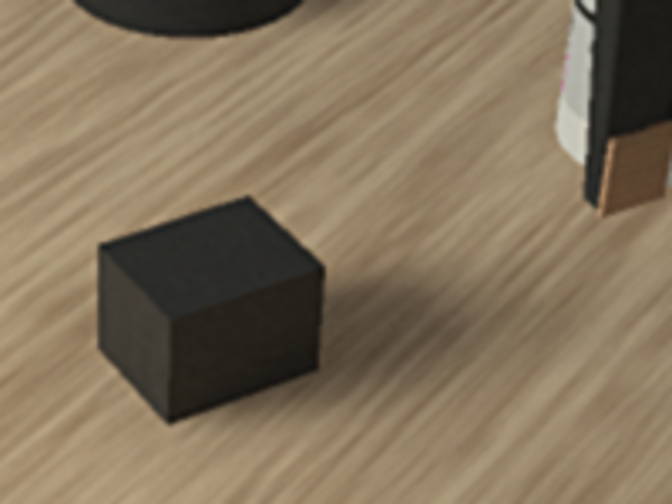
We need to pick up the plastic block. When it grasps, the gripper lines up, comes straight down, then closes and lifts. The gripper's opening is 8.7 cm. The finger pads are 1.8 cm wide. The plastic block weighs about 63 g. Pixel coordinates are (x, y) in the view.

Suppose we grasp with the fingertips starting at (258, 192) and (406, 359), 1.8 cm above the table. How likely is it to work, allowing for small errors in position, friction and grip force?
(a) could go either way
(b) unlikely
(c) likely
b
